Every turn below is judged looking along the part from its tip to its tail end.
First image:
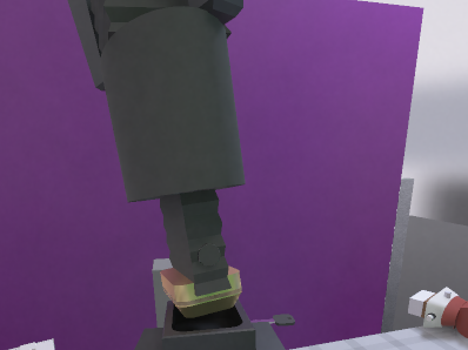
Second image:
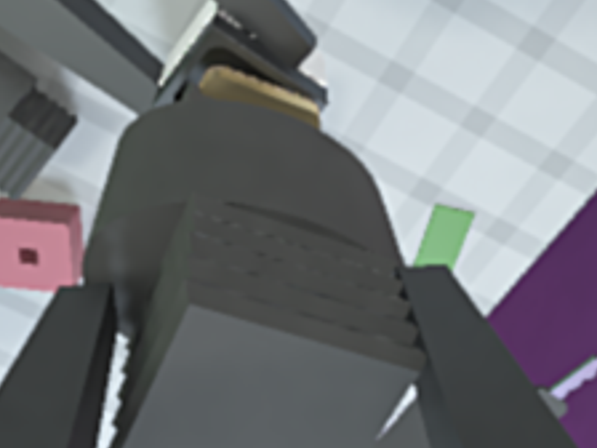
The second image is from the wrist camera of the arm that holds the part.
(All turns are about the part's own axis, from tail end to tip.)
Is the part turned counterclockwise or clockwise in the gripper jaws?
Counterclockwise
